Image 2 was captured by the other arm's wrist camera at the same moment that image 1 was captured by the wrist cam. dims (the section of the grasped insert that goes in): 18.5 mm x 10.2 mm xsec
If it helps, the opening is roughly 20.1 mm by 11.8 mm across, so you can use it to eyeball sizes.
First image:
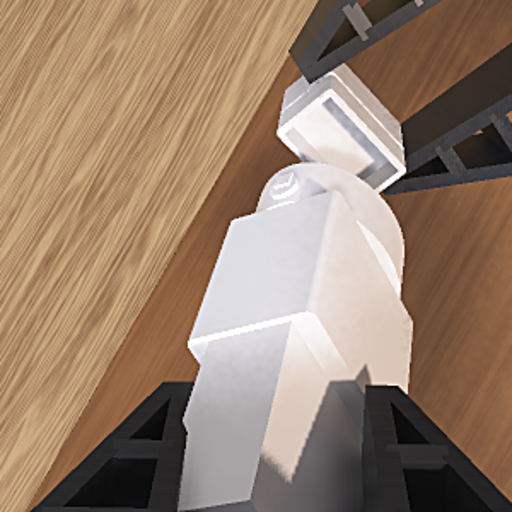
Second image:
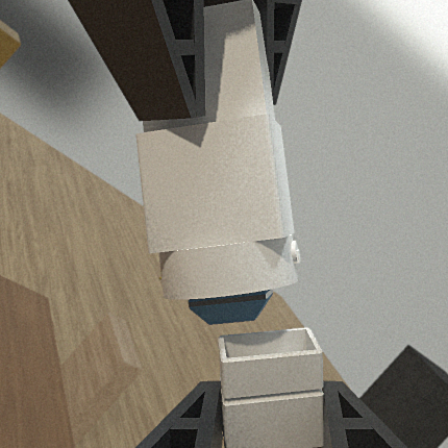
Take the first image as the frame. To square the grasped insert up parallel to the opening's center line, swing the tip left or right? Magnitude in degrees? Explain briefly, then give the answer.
Tip at [336, 208]
50 mm back along its center line: [292, 420]
If it were straight, that would be at [330, 374]
The difference has a component of 37.7 px left
At about 6.96 px/mm, that's 37.7 / 6.96 = 5.4 mm
Its tail end leans asin(5.4 / 50) = 6° that way, so its tip points right
Final answer: 6 degrees left
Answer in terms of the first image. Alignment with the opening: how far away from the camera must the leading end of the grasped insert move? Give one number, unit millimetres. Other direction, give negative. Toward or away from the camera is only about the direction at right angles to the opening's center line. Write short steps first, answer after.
The first image: tip at [336, 208], opening at [341, 152]
The second image: tip at [234, 320], opening at [268, 342]
Let g be the gap along the axis, d the offset away from the first image's camera, and s the offset to the right in the first image
s ≈ -0.6 mm
In the first image it looks 10.7 mm out along the axis: 0.41 g + 0.91 d = 10.7
In the second image it looks 5.5 mm out along the axis: 0.92 g + 0.23 d - 0.32 s = 5.5
Solving: g = 3.2 mm, d = 10.3 mm
Final answer: -10.3
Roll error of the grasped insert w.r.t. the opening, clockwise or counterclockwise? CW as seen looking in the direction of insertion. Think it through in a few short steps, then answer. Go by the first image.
Across its tip, its midline runs from [322, 212] to [350, 204]
Matched to the opening, that would run from [325, 215] to [348, 201]
So it's rolled about 16° clockwise
Final answer: clockwise
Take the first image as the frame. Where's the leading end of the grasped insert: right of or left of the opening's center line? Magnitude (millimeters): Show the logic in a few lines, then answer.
Tip at [336, 208], opening at [341, 152]
Gap along the axis ≈ 3.2 mm
Pushed straight in, it lands at [336, 200]
Its miss has a component of 3.0 px left
Scale that way ≈ 5.18 px/mm
Offset = 3.0 / 5.18 = 0.6 mm
Final answer: 0.6 mm left
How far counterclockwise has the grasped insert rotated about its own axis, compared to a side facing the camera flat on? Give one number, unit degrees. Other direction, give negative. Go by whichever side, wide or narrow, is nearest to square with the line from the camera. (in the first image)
+35
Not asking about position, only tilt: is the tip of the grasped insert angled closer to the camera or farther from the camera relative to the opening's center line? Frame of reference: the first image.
closer
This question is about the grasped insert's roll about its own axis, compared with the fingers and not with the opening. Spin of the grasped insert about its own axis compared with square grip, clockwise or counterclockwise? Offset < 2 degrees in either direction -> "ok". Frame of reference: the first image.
counterclockwise
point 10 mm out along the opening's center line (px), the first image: [340, 175]
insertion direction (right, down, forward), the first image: [0.08, -0.32, 0.95]
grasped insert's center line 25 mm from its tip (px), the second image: [222, 217]
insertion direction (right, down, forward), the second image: [0.03, 0.99, 0.12]
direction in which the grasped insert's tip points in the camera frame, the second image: [0.12, 0.99, -0.08]
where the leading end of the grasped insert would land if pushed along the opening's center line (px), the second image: [234, 333]
